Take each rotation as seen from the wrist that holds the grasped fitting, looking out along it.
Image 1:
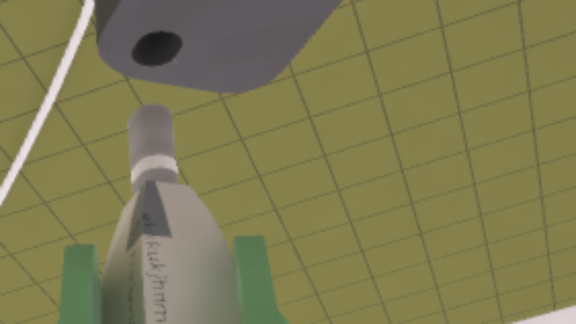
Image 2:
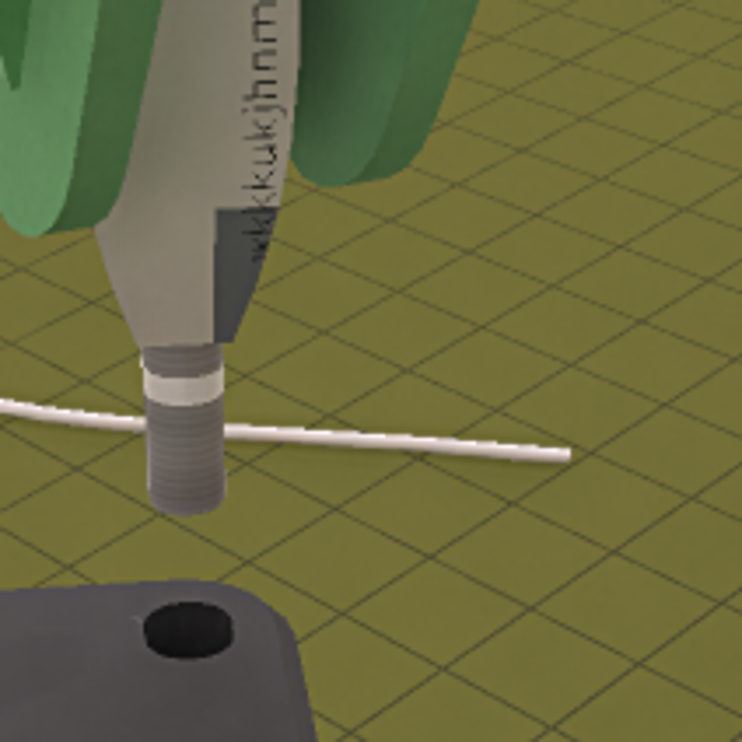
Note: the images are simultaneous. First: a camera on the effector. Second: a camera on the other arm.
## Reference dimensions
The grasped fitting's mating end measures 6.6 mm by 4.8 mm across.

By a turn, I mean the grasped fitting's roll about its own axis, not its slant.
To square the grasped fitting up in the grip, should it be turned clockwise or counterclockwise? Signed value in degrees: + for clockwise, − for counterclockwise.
-24
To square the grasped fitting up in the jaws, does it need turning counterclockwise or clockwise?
Counterclockwise
